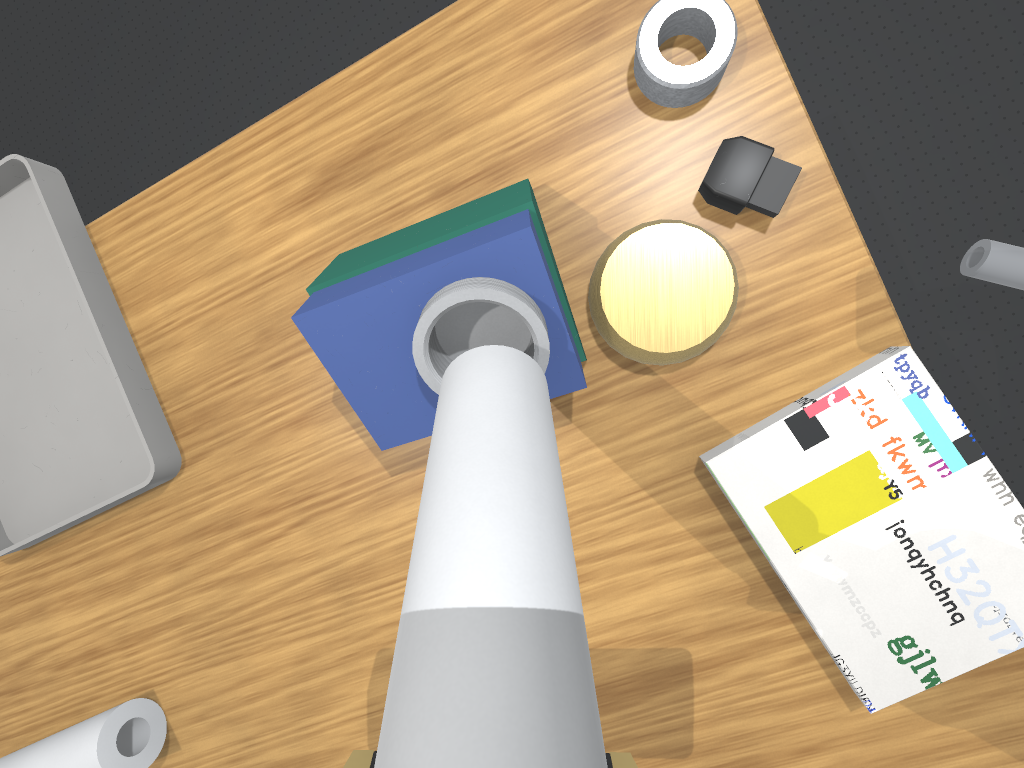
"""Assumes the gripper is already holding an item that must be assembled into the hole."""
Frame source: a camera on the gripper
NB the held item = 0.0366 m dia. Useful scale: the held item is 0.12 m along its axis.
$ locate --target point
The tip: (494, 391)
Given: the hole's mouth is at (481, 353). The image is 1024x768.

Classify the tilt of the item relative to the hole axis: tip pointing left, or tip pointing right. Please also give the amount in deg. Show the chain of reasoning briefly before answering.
Tip at (494, 391)
50 mm back along its center line: (493, 502)
If it were straight, that would be at (489, 500)
The difference has a component of 4.5 px right
At about 3.91 px/mm, that's 4.5 / 3.91 = 1.2 mm
Its tail end leans asin(1.2 / 50) = 1° that way, so its tip points left
Answer: 1 degree left
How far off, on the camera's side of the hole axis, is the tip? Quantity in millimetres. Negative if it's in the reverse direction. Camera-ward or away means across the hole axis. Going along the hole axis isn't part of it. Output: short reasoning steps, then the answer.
Tip at (494, 391), hole at (481, 353)
Gap along the axis ≈ 11.4 mm
Pushed straight in, it lands at (495, 374)
Its miss has a component of 20.0 px farther from the camera
Scale that way ≈ 2.42 px/mm
Offset = 20.0 / 2.42 = 8.3 mm
Answer: -8.3
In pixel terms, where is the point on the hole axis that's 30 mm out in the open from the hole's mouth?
(476, 402)
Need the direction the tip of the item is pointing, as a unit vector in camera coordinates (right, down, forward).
[-0.03, -0.55, 0.83]
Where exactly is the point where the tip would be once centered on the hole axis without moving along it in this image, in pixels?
(479, 370)
